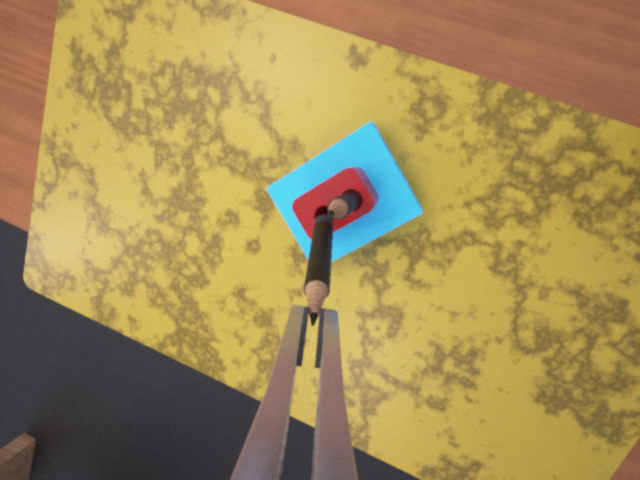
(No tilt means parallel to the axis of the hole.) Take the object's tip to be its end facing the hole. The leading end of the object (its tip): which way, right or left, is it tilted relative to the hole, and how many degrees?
Left, 11°
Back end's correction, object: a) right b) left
b
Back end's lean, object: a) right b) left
a
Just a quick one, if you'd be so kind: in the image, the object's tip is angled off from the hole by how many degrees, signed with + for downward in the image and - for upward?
-15°
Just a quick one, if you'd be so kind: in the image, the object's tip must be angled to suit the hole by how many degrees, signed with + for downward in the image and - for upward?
+15°
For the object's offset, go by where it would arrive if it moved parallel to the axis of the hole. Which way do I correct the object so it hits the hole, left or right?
left
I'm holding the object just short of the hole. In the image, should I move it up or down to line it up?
up
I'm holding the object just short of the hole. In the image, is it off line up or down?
down
